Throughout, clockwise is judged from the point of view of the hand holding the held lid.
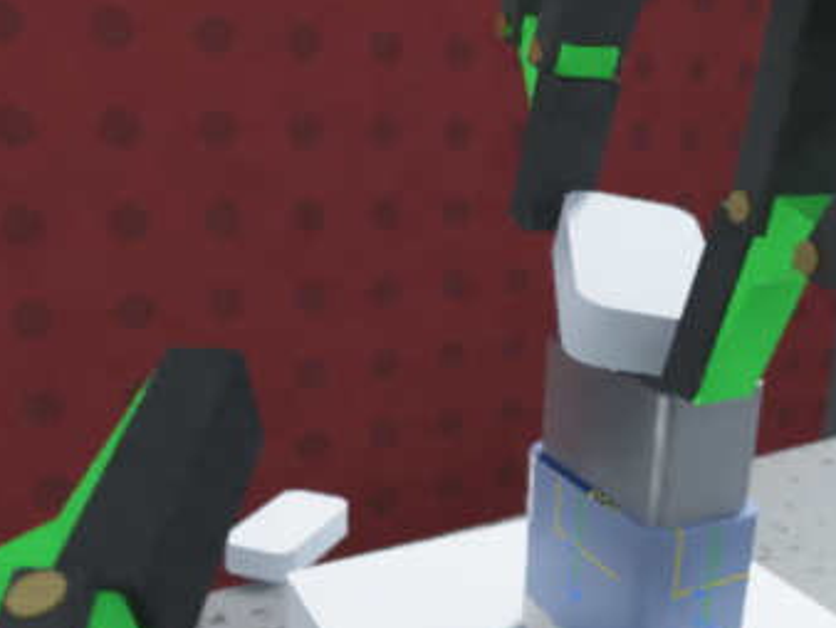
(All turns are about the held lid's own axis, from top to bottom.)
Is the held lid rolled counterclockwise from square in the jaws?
No
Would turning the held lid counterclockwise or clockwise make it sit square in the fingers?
Counterclockwise
